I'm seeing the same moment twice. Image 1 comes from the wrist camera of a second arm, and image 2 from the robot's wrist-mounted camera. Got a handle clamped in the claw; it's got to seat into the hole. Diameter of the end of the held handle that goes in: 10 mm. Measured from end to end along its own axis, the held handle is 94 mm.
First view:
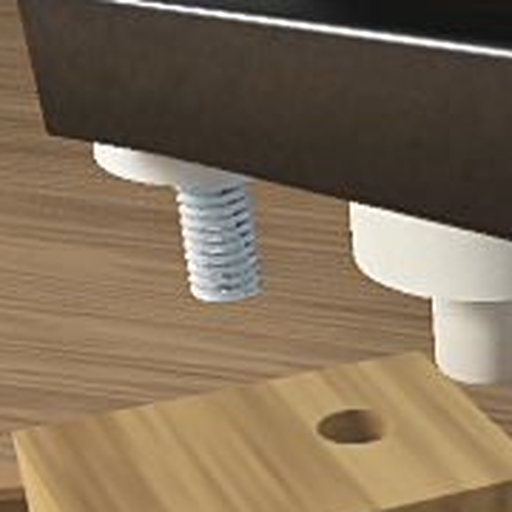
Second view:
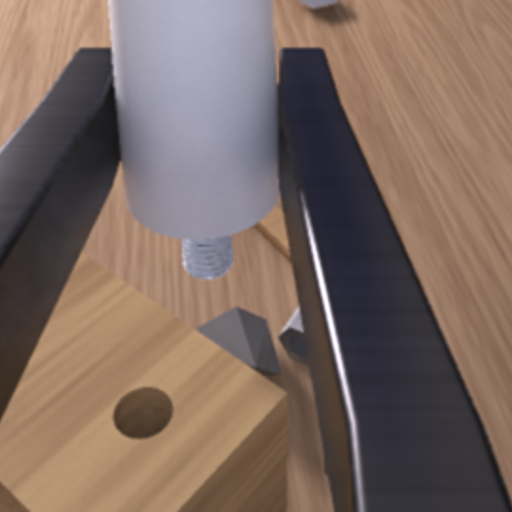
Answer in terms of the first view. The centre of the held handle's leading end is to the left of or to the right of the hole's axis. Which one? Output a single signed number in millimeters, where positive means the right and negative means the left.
-15
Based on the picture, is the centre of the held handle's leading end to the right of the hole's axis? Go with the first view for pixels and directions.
no
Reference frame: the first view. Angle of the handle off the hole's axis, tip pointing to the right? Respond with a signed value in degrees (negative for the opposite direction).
0.0
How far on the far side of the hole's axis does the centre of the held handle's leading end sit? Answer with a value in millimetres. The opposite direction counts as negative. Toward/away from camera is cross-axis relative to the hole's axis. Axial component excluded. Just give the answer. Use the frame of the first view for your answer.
23
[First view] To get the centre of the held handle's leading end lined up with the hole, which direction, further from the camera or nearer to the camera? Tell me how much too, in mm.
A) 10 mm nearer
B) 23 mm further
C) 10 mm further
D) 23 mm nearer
D
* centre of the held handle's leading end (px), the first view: [226, 290]
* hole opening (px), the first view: [355, 426]
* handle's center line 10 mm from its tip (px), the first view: [216, 219]
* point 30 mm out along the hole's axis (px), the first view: [334, 206]
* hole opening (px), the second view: [143, 412]
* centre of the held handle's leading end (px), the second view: [208, 262]
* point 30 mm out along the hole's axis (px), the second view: [126, 290]
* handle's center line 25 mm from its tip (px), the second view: [202, 161]
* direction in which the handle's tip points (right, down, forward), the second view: [0.00, 0.87, 0.50]
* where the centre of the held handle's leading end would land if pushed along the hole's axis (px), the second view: [211, 302]
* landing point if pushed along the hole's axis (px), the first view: [236, 364]
